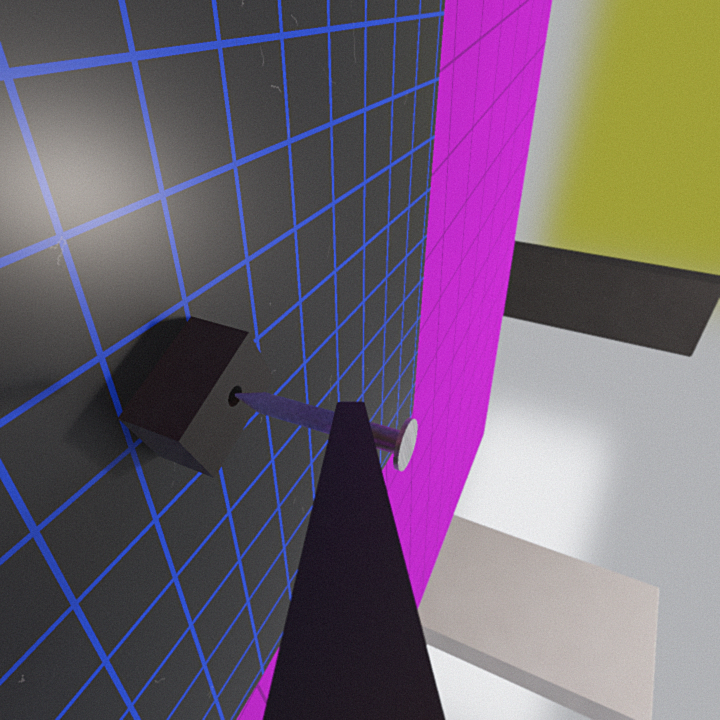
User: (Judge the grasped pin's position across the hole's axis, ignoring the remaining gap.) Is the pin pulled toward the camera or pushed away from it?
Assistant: pulled
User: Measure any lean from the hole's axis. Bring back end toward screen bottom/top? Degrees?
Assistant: Toward screen bottom, 2°
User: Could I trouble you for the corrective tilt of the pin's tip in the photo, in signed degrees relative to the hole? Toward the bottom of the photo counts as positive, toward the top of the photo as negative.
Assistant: -2°
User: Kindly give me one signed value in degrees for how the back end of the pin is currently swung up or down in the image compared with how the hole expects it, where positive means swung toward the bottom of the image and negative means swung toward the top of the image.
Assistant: -2°
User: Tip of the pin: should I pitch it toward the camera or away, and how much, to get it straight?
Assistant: Toward, 2°
